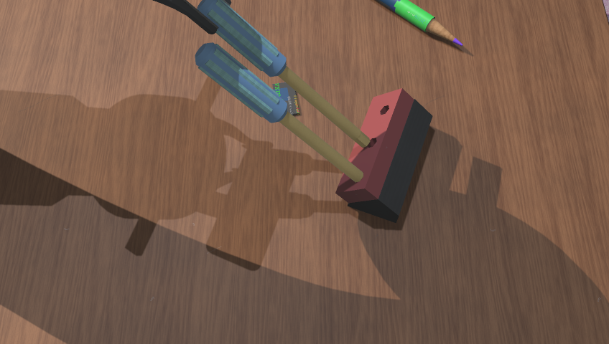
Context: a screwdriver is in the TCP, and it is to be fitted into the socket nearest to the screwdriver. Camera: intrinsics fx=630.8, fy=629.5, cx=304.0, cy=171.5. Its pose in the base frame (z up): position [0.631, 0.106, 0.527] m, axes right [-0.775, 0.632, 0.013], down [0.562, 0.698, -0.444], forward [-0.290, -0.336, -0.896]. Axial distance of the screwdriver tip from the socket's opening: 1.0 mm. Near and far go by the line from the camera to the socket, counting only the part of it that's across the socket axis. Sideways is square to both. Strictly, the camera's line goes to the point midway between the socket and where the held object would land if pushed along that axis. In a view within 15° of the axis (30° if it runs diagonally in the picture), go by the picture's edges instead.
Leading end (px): (366, 143)
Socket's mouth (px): (372, 142)
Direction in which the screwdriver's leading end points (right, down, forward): [0.70, 0.55, 0.45]
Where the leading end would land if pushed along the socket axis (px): (367, 144)

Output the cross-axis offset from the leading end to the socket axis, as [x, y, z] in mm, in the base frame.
[-1.7, 2.3, 3.4]

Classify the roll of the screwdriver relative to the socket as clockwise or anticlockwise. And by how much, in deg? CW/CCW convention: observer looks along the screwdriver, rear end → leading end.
Unclear from this view: probably between 25.0 deg clockwise and 12.0 deg anticlockwise. I'd look again from closer, or from another side.

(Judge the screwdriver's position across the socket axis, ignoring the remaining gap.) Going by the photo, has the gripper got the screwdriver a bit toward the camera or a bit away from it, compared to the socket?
A bit away from the camera, 3.4 mm.

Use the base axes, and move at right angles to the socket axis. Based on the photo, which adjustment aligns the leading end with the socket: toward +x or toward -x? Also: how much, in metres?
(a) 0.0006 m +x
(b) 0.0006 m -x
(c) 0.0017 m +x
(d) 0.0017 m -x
d

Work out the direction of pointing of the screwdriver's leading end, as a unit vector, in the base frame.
[-0.37, 0.68, -0.64]

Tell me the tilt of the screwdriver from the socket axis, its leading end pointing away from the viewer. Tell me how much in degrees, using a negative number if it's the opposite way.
-1.4

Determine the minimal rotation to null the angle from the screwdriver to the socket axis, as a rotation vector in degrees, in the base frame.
[-1, 0, 1]
